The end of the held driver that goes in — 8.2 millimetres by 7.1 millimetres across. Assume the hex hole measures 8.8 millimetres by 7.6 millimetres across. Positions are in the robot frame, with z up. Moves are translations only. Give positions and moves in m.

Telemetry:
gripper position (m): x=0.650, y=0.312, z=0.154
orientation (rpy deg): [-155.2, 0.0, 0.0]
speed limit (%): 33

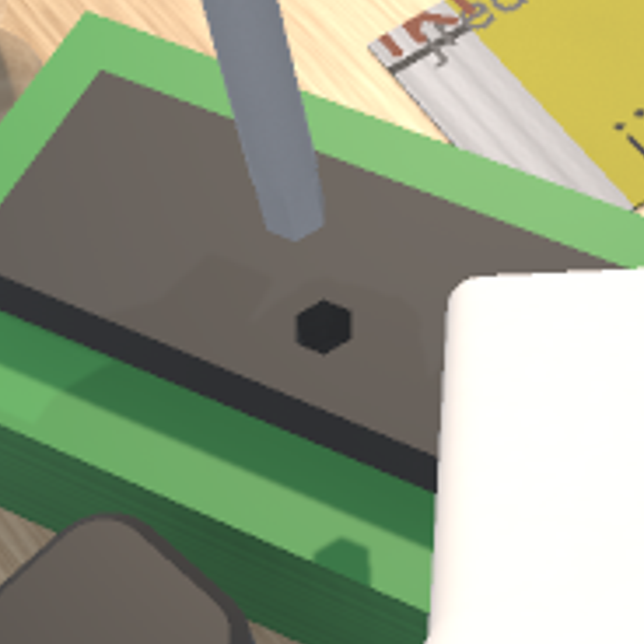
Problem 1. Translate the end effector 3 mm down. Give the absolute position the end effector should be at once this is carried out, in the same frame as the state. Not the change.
x=0.650, y=0.312, z=0.151

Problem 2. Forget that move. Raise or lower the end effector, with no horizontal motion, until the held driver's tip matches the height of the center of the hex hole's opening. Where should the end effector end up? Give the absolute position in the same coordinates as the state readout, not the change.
x=0.650, y=0.312, z=0.128
